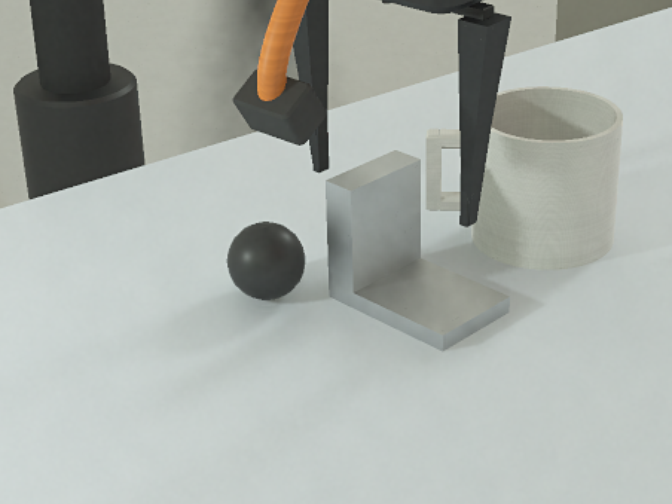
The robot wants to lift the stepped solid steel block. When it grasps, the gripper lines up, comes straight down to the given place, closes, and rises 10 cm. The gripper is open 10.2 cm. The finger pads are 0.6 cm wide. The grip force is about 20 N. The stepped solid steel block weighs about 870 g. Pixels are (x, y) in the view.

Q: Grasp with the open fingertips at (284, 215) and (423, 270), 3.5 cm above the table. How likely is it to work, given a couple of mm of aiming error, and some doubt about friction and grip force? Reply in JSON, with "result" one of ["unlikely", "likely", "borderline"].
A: {"result": "likely"}
